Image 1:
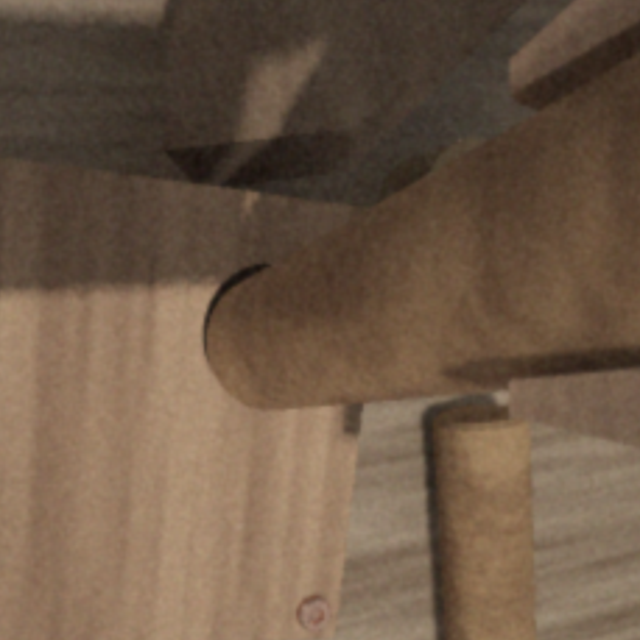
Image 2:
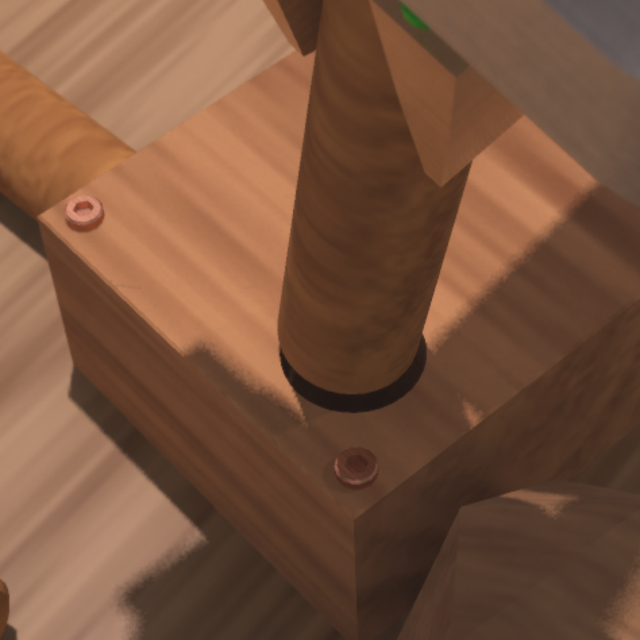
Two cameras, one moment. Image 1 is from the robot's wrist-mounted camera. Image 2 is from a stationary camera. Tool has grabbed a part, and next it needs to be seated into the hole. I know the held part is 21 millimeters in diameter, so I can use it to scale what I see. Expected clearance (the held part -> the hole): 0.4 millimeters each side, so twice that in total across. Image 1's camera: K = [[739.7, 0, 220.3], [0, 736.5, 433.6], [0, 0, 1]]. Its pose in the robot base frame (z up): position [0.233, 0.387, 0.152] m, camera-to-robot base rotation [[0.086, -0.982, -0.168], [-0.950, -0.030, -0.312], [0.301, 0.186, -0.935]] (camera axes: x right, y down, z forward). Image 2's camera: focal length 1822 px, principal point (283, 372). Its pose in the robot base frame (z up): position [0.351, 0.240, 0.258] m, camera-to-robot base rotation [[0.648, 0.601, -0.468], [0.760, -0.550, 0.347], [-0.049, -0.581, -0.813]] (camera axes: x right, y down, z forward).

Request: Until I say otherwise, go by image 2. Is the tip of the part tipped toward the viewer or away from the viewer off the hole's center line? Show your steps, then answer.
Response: Tip at (347, 334)
50 mm back along its center line: (388, 142)
If it were straight, that would be at (339, 95)
The difference has a component of 43.6 px toward the viewer
At about 5.91 px/mm, that's 43.6 / 5.91 = 7.4 mm
Its back end leans asin(7.4 / 50) = 9° that way, so its tip points away from the viewer
Answer: away
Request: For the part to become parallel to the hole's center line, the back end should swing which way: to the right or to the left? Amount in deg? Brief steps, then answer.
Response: Tip at (347, 334)
50 mm back along its center line: (388, 142)
If it were straight, that would be at (339, 95)
The difference has a component of 47.8 px to the right
At about 8.07 px/mm, that's 47.8 / 8.07 = 5.9 mm
Its back end leans asin(5.9 / 50) = 7° that way, so its tip points to the left
Answer: left, 7°
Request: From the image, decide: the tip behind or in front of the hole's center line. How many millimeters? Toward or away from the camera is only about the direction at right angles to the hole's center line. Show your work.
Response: Image 2: tip at (347, 334), hole at (353, 352)
Image 1: tip at (267, 345), hole at (267, 332)
Let g be the gap along the axis, d the offset away from image 2's camera, and s the offset to the right in image 2
s ≈ -0.8 mm
In image 2 it looks 2.6 mm out along the axis: 0.59 g + 0.81 d = 2.6
In image 1 it looks 0.2 mm out along the axis: 0.36 g - 0.55 d - 0.75 s = 0.2
Solving: g = 1.8 mm, d = 1.9 mm
Answer: behind, 1.9 mm
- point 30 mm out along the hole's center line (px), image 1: (355, 346)
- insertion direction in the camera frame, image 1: [-0.30, -0.19, 0.94]
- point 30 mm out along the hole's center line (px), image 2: (349, 220)
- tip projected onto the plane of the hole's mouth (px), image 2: (347, 342)
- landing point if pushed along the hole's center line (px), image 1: (262, 344)
